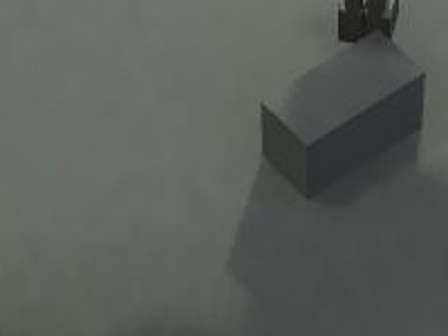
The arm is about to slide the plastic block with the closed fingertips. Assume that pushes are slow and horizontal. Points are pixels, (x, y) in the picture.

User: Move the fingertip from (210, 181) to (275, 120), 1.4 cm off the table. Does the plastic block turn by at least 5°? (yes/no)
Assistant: yes
